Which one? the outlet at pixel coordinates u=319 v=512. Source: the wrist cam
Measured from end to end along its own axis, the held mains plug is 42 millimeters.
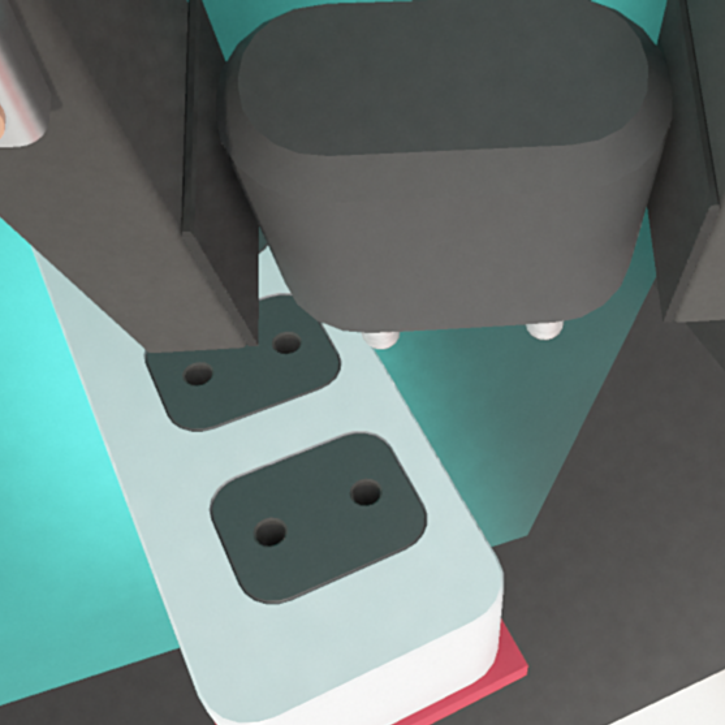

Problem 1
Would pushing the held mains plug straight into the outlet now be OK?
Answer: Not yet. Tilt the held mains plug's rear end 4° right and 15° away from the camera, pivoting on its leading end. Turn it 24° counterclockwise, as seen from its rear end. Shift the held mains plug 0.0239 m left and 0.0193 m away from the camera. Then guide it straight in.
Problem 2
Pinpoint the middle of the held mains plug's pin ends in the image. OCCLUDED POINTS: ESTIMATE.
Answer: [463, 328]
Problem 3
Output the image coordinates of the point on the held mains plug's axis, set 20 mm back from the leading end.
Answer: [456, 237]
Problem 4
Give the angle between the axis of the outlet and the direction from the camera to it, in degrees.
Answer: 31
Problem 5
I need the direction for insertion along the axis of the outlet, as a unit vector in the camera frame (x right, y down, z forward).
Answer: [-0.06, 0.54, 0.84]
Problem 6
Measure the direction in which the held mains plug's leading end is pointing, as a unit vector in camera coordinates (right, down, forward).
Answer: [-0.04, 0.29, 0.96]
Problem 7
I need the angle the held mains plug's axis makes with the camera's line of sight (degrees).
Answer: 26
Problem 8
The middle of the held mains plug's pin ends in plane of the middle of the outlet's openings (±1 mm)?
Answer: No
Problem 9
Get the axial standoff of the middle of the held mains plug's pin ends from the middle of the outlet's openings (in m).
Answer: 0.0688
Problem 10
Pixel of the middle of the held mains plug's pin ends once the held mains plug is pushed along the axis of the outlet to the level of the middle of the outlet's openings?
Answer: [462, 583]
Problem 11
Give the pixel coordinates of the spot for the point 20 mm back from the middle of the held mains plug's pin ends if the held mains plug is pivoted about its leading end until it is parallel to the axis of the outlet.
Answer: [463, 192]
